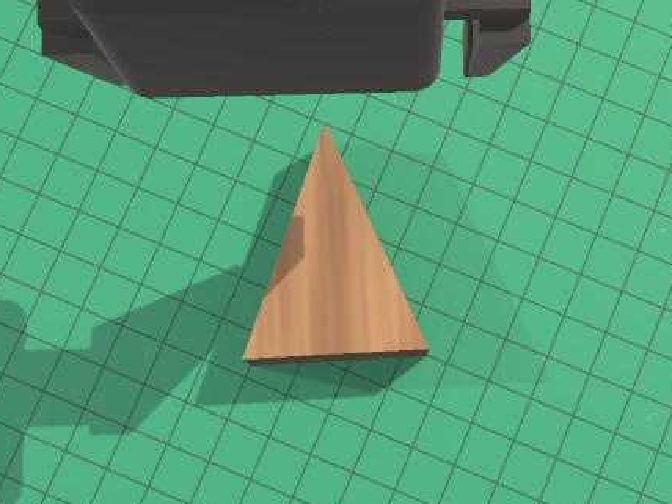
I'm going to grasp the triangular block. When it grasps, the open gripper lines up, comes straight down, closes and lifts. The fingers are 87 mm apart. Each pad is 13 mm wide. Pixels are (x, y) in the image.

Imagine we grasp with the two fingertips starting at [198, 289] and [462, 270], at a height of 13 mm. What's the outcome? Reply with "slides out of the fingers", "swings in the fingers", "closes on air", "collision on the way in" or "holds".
holds
